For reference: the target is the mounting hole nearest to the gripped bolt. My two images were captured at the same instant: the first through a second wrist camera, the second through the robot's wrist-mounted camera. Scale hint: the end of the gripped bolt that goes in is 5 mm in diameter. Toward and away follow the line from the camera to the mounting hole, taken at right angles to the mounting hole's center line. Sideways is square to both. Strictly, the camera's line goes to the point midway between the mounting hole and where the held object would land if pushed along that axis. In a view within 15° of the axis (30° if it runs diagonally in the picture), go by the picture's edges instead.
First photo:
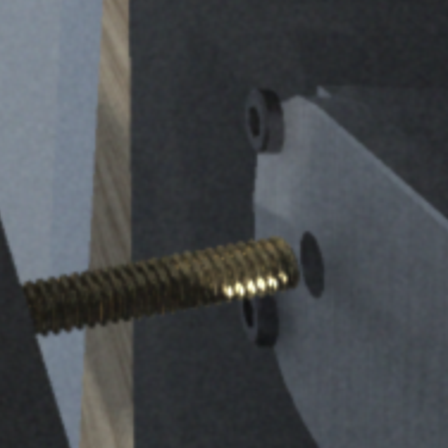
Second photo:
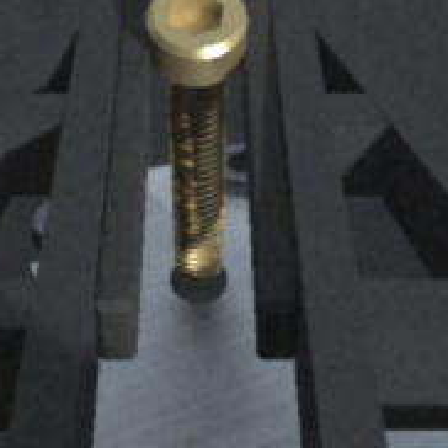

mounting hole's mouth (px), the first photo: (311,264)
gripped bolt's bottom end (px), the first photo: (286,262)
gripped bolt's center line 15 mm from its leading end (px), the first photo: (144,288)
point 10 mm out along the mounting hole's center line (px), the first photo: (209,261)
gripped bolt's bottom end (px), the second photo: (198,261)
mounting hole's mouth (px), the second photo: (198,278)
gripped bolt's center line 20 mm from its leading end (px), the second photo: (197,150)
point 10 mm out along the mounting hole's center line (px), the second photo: (198,208)
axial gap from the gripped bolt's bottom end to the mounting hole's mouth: 0.0024 m
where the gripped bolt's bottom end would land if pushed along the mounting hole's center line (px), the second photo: (198,277)
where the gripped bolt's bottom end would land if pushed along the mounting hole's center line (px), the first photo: (311,263)
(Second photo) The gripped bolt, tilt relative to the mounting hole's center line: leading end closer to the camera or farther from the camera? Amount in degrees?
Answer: 13° farther
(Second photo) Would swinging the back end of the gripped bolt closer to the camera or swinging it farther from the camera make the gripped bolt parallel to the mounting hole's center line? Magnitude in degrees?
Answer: 13° farther
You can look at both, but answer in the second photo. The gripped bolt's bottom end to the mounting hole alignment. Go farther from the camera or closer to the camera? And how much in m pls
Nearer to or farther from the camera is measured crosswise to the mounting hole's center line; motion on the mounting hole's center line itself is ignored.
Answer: 0.0002 m closer
